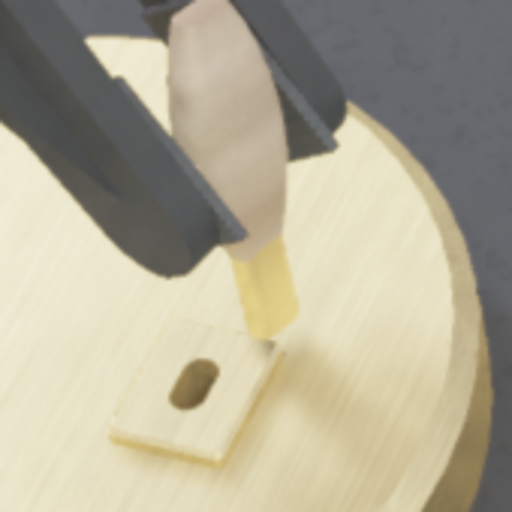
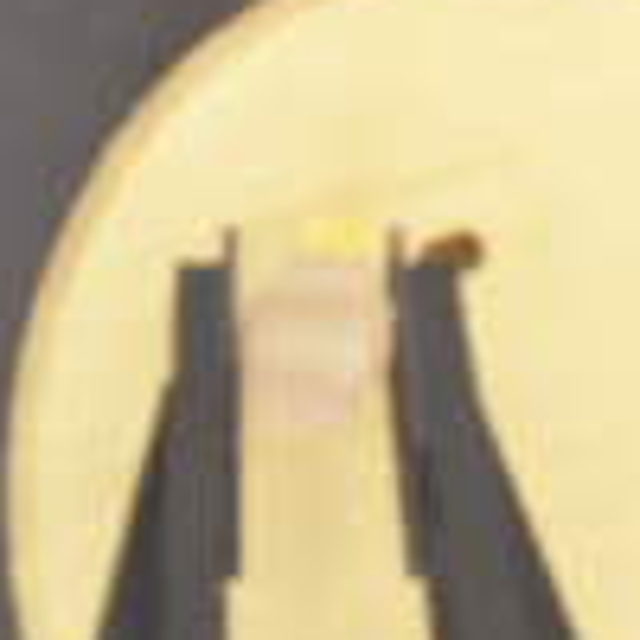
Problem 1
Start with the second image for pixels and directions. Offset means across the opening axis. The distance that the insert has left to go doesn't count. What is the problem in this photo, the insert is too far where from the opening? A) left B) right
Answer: A

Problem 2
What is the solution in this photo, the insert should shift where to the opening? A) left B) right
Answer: B

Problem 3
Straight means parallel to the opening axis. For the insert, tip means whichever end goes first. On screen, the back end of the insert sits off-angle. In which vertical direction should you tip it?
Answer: Up

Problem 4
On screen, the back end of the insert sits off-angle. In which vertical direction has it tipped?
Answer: Down

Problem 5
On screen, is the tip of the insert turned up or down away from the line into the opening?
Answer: up

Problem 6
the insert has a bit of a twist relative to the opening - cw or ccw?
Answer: cw

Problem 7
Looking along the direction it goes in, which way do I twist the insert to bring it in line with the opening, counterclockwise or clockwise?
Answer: Twist it 18° counterclockwise.

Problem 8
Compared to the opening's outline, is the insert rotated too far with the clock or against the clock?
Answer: with

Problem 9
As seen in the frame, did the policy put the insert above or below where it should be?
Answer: Above

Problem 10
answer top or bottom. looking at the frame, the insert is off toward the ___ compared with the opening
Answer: top

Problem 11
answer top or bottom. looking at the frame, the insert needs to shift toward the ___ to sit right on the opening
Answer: bottom

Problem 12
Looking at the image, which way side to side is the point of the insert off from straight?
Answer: Right
